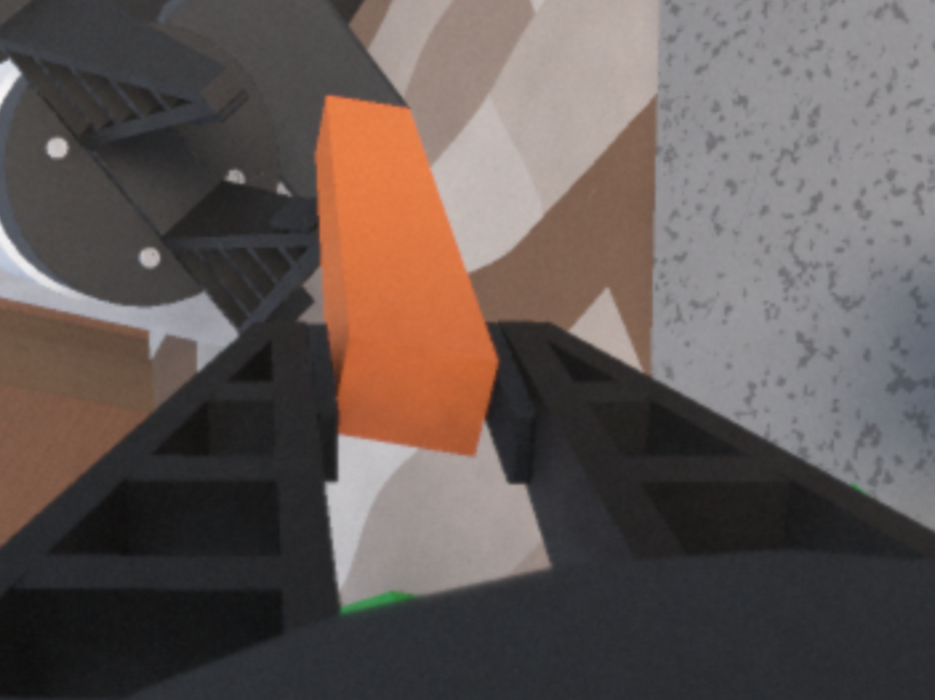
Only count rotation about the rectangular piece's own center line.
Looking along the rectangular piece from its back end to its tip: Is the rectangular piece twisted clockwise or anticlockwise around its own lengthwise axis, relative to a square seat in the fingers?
clockwise

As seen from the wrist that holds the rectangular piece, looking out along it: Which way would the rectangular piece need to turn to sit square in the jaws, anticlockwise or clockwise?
anticlockwise

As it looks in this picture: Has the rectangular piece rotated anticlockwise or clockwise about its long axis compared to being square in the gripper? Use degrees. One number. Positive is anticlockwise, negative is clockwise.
-9

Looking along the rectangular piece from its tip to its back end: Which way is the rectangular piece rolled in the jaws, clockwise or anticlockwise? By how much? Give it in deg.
9° anticlockwise
